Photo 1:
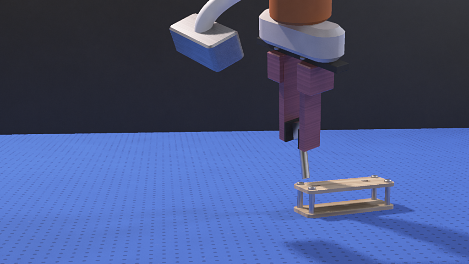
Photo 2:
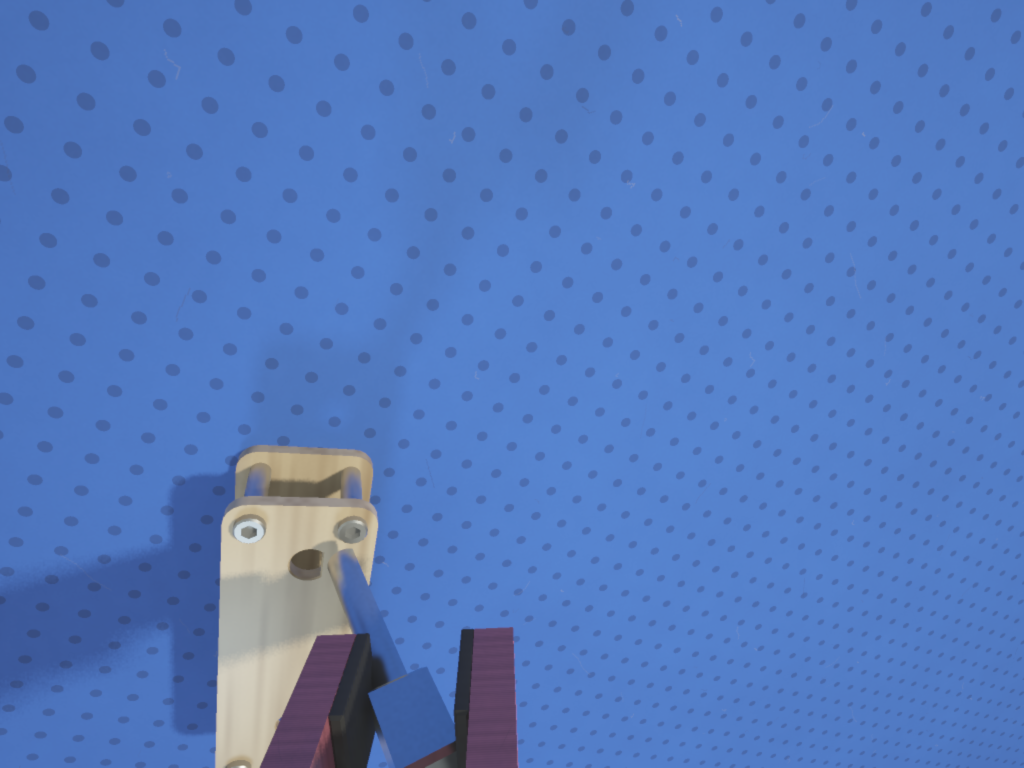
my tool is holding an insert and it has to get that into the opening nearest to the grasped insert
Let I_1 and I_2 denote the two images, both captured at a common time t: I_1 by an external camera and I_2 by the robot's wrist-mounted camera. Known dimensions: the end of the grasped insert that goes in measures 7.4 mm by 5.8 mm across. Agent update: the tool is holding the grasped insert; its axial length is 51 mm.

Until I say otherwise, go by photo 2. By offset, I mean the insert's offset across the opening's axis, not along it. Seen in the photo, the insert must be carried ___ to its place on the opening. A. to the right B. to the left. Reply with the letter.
B

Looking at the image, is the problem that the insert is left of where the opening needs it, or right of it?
It's right of it.

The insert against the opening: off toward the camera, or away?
toward the camera

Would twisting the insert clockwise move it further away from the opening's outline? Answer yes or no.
No

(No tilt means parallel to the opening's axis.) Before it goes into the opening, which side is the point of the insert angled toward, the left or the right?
It's angled toward the left.
